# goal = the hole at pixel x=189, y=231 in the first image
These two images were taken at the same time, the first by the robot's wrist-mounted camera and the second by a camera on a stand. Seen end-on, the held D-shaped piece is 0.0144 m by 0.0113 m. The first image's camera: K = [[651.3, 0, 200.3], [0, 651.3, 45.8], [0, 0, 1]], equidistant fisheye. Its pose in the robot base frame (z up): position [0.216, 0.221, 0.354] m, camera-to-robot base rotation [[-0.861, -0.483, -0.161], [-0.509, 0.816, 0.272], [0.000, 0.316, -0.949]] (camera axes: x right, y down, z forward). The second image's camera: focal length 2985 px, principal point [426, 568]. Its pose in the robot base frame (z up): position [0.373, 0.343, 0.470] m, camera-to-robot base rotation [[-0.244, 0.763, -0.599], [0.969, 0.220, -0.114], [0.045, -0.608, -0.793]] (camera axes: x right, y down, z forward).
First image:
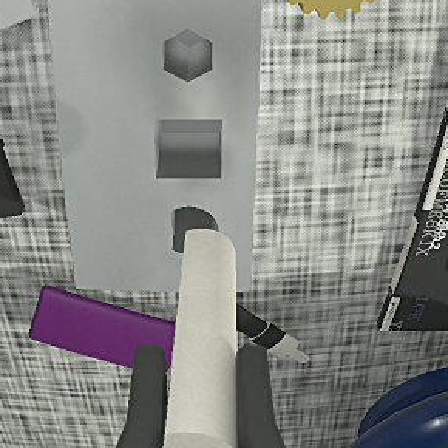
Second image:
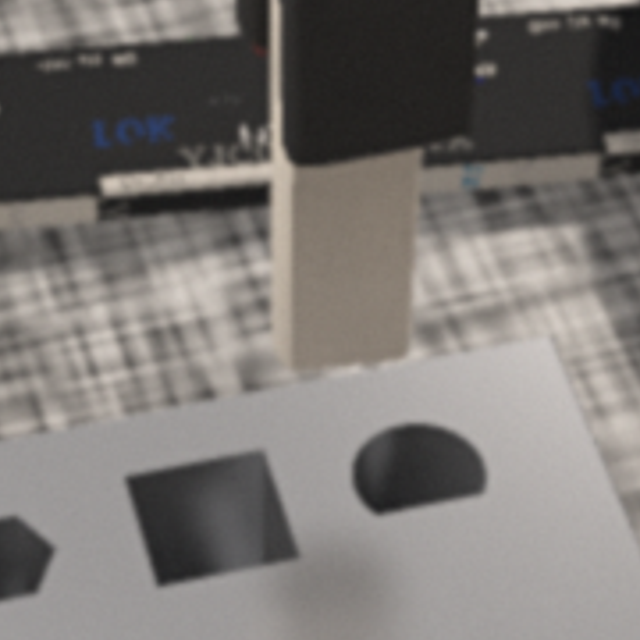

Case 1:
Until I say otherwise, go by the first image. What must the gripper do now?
Swing the held D-shaped piece's rear end 2° right, pivoting on its tip. Turn it 6° counterclockwise, as seen from its rear end. Move the held D-shaped piece 3 mm left and 8 mm farther from the camera. Then push it straight in.
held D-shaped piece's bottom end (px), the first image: [202, 255]
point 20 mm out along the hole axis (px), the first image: [187, 281]
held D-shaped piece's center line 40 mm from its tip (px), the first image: [193, 392]
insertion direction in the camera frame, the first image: [0.00, -0.32, 0.95]
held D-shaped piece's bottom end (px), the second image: [341, 335]
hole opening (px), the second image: [419, 475]
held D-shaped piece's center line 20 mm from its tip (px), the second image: [345, 203]
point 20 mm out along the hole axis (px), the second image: [427, 352]
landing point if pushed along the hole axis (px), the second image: [337, 467]
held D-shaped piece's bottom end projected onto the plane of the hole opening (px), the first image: [202, 203]
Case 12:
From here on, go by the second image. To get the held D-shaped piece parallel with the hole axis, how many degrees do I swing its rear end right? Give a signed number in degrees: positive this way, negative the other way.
0
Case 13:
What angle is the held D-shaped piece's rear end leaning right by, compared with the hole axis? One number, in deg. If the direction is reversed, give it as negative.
0
